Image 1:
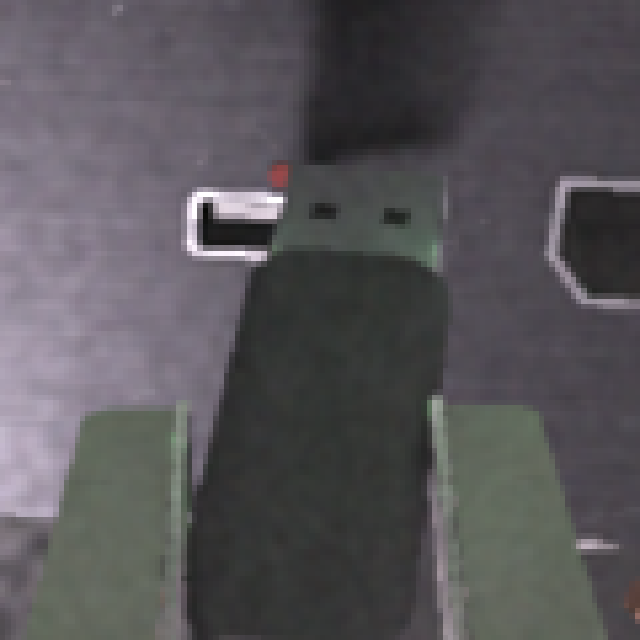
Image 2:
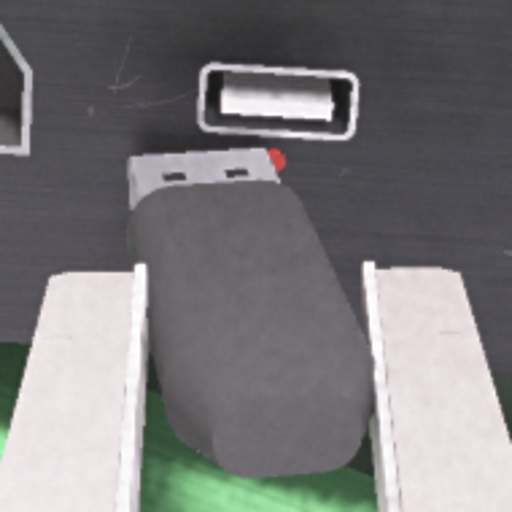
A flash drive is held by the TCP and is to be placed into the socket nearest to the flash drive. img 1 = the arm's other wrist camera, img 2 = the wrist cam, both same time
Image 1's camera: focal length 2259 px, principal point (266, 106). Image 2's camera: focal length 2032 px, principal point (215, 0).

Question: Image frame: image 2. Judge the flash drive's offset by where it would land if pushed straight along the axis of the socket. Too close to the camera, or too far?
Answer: Too far.
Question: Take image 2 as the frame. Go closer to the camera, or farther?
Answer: Closer.
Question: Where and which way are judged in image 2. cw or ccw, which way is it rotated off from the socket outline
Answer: ccw
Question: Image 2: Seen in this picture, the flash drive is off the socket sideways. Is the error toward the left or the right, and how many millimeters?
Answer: Toward the left, 7.0 mm
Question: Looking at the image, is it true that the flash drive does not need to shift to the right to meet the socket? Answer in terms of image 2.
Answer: No
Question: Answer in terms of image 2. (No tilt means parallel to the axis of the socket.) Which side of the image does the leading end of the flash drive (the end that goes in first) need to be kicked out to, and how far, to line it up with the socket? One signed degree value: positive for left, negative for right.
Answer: -8°
